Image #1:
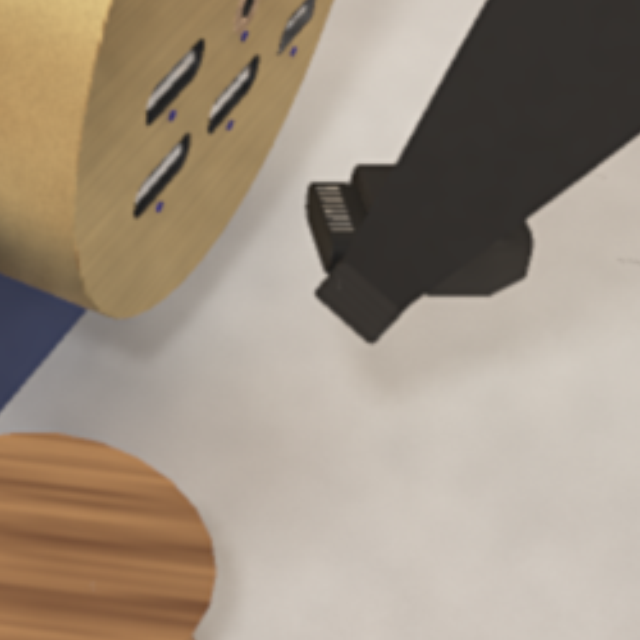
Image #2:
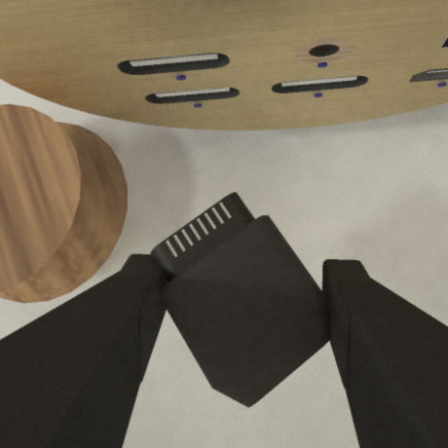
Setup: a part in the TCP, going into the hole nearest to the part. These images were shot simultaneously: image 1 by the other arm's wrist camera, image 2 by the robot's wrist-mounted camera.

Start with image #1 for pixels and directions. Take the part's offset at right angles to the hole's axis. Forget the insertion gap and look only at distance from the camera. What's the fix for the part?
Move it away from the camera.

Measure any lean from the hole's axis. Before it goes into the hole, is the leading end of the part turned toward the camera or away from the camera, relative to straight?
toward

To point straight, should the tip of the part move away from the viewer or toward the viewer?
away

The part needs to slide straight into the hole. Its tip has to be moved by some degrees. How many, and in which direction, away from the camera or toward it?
26 degrees, away from the camera.

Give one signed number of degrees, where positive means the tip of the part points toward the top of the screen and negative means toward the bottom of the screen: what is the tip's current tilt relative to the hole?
-19

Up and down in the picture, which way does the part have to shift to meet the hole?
Down
